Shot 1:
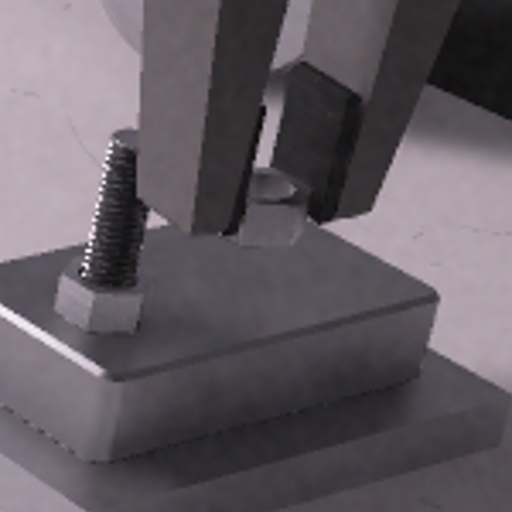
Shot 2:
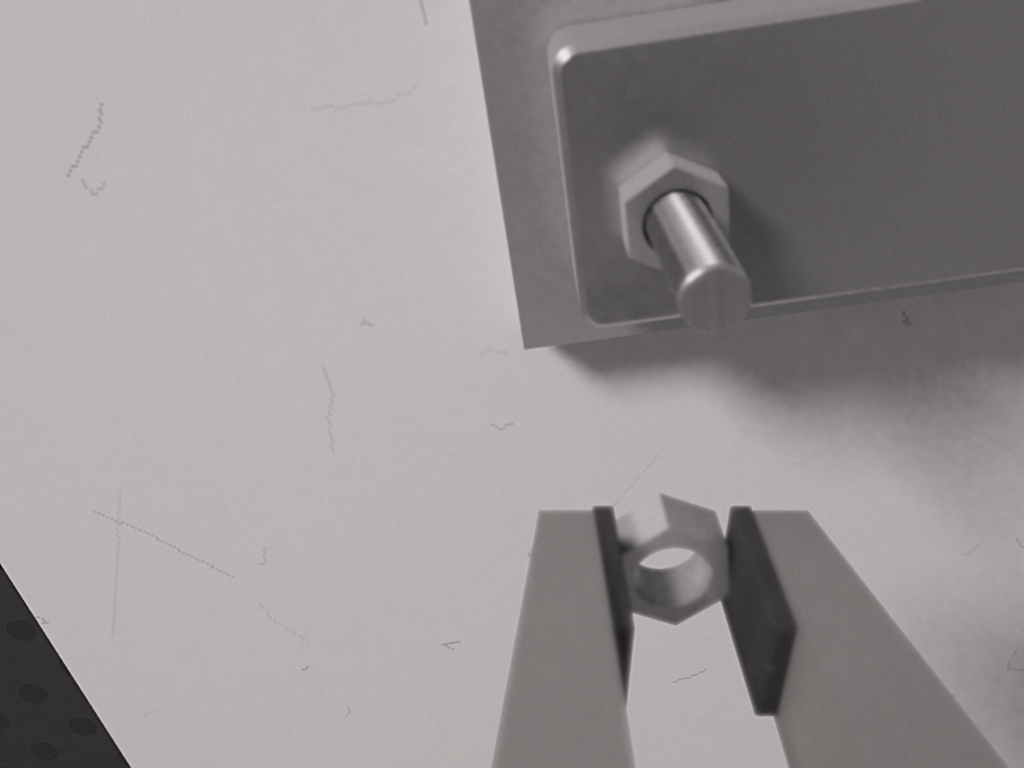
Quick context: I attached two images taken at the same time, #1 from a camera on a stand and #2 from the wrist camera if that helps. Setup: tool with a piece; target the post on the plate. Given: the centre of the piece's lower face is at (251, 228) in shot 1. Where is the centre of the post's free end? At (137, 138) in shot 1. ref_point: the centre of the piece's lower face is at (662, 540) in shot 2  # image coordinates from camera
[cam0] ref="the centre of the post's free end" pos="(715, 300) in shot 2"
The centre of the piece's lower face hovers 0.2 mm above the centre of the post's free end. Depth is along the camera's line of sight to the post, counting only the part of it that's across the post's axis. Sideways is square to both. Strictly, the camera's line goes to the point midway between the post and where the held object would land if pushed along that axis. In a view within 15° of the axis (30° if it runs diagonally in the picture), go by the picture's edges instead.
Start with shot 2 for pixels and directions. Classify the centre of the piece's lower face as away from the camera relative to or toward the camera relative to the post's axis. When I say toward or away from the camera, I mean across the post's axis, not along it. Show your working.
Shot 2: leading end at (662, 540), post at (715, 300)
Shot 1: leading end at (251, 228), post at (137, 138)
Let g be the gap along the axis, d the offset away from shot 2's camera, and s the offset to the right in shot 2
s ≈ -13.8 mm
In shot 2 it looks 23.3 mm out along the axis: 0.46 g + 0.88 d + 0.14 s = 23.3
In shot 1 it looks -9.8 mm out along the axis: 0.93 g - 0.19 d + 0.33 s = -9.8
Solving: g = 0.2 mm, d = 28.6 mm
So: Away

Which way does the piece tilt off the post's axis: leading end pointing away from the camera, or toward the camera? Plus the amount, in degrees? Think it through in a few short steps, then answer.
If it were straight, the piece would be seen about 40° from end-on
It's seen about 40° from end-on
Its rear end leans 40 - 40 = 0°
So: 0°

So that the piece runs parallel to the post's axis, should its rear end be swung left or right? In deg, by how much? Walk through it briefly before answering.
Leading end at (662, 540)
10 mm back along its center line: (676, 597)
If it were straight, that would be at (676, 597)
The difference has a component of 0.0 px right
At about 8.98 px/mm, that's 0.0 / 8.98 = 0.0 mm
Its rear end leans asin(0.0 / 10) = 0° that way
So: 0°

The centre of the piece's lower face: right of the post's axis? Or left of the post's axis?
Left
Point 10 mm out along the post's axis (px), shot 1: (150, 77)
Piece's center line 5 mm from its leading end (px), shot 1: (259, 197)
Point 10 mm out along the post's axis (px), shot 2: (737, 344)
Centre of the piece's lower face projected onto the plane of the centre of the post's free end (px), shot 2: (662, 539)
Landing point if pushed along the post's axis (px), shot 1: (251, 229)
